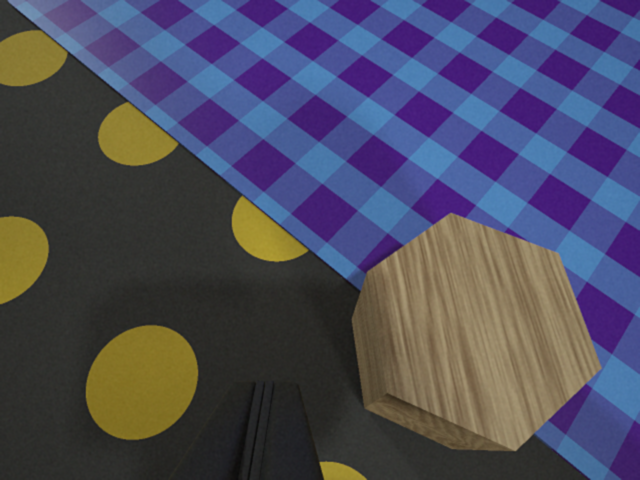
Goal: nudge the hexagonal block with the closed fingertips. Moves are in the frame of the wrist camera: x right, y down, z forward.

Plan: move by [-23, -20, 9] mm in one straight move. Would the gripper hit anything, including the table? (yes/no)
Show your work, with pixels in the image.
Path of the gripper's tip: [265, 387] to [174, 290]
Height above the table: 13 mm to 13 mm
Nothing is in the way.
Answer: no
